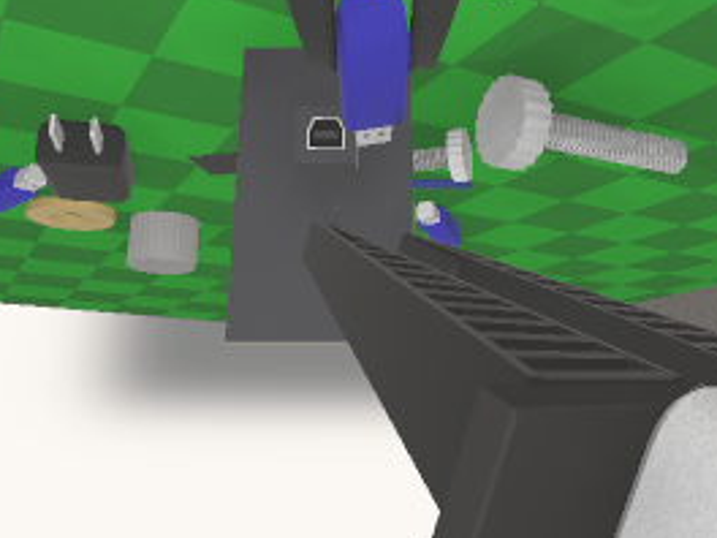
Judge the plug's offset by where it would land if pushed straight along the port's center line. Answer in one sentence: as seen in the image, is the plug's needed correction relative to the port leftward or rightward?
Its needed correction is leftward.
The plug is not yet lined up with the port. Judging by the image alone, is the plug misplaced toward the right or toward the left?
Toward the right
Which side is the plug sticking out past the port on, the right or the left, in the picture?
right
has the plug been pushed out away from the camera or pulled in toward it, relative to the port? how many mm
pulled in toward the camera, 7 mm
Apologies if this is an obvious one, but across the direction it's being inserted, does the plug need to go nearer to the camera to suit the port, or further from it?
further
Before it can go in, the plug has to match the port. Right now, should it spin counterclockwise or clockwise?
clockwise
